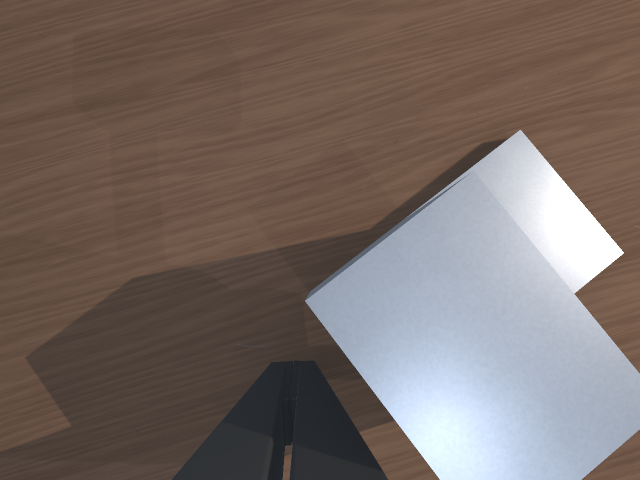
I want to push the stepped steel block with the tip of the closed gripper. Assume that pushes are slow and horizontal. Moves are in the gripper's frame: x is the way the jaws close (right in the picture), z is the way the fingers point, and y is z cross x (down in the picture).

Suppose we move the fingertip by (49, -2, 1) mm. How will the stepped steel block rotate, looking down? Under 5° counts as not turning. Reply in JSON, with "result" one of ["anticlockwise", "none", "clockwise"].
{"result": "anticlockwise"}

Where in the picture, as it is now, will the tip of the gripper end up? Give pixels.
(431, 370)

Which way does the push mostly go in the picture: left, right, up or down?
right

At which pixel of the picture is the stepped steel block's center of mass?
(443, 313)
